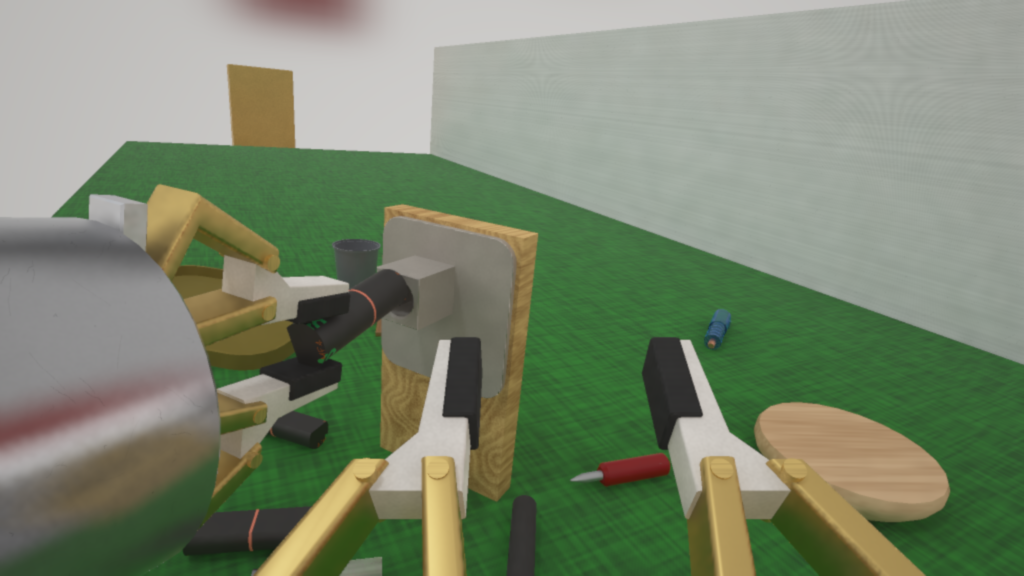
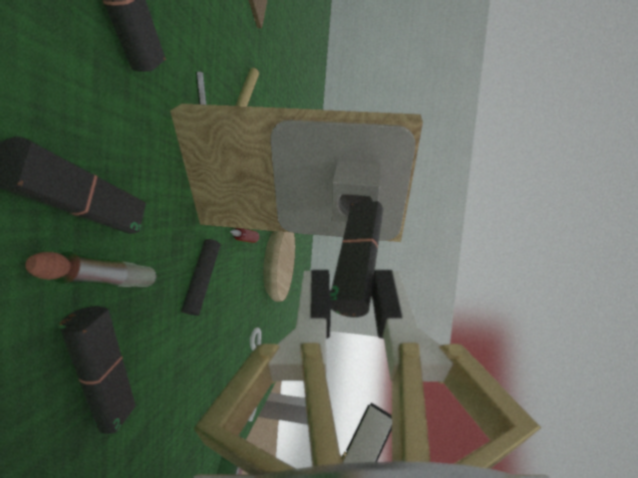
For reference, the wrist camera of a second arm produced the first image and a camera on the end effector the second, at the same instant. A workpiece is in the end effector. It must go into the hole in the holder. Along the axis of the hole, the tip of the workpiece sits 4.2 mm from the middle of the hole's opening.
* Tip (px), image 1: x=390, y=287
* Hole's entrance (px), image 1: x=396, y=298
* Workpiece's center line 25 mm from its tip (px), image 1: x=358, y=308
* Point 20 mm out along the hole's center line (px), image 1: x=365, y=310
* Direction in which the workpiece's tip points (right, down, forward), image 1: [0.31, -0.35, 0.89]
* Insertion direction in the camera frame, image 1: [0.48, -0.24, 0.84]
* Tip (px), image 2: x=366, y=209
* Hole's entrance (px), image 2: x=354, y=204
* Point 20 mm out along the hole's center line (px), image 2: x=351, y=225
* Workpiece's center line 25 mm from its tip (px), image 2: x=359, y=244
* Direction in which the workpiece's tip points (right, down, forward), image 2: [0.22, -0.73, 0.64]
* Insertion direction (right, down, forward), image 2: [0.15, -0.60, 0.79]
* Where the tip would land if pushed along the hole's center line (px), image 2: x=366, y=205
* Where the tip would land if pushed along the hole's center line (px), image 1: x=396, y=285

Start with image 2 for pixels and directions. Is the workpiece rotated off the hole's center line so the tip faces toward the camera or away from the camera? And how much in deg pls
11 degrees toward

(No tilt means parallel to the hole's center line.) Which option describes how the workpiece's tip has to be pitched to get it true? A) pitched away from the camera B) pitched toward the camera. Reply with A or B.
A

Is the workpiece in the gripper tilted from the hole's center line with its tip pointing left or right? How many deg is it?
4 degrees right

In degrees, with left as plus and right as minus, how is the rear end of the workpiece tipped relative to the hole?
+4°

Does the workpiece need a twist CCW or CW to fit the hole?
It needs a 16° twist CW.

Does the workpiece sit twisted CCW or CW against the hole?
It sits twisted 16° CCW.

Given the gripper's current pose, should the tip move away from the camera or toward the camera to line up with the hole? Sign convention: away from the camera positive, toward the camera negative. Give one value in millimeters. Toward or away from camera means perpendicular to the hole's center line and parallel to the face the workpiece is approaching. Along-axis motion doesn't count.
+0.4

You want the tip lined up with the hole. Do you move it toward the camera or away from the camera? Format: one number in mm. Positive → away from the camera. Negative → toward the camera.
+0.4

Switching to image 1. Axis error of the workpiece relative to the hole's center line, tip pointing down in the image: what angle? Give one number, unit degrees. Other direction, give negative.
-9

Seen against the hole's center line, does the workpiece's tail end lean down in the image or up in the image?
Down
